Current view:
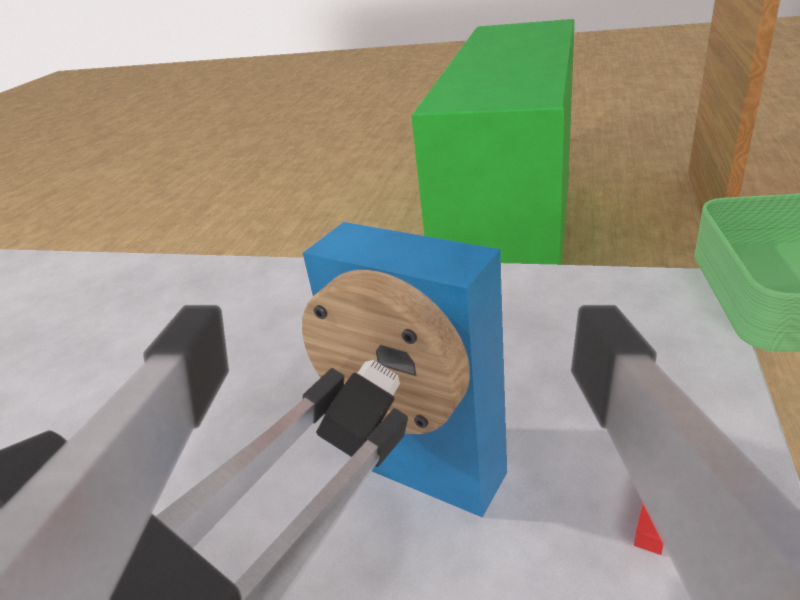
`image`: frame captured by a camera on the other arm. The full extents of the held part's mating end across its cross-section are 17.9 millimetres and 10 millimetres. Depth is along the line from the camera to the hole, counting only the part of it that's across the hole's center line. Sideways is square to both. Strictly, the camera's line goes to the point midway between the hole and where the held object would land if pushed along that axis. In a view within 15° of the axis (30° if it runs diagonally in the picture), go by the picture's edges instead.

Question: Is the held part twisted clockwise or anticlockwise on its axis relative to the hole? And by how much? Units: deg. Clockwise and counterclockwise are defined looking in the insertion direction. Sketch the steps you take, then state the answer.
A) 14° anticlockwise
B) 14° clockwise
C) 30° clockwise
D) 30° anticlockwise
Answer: Across its leading end, its midline runs from (364, 362) to (399, 384)
Matched to the hole, that would run from (363, 370) to (400, 377)
So it's rolled about 30° clockwise
Answer: C
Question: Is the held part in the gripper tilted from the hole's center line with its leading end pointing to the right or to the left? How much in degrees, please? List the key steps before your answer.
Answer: Leading end at (381, 373)
30 mm back along its center line: (350, 421)
If it were straight, that would be at (342, 419)
The difference has a component of 8.6 px to the right
At about 2.49 px/mm, that's 8.6 / 2.49 = 3.5 mm
Its rear end leans asin(3.5 / 30) = 7° that way, so its leading end points to the left
Answer: 7° left
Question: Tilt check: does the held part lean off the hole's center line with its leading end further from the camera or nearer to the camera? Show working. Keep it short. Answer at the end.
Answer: If it were straight, the held part would be seen about 54° from end-on
It's seen about 49° from end-on
Its rear end leans 54 - 49 = 5° nearer to the camera, so its leading end points further from the camera
Answer: Further
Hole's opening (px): (395, 359)
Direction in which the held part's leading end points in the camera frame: [0.39, -0.55, 0.74]
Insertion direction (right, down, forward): [0.52, -0.53, 0.68]
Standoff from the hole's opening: 11.0 mm
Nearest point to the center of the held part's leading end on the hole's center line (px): (382, 374)
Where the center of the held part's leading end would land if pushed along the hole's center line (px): (395, 358)
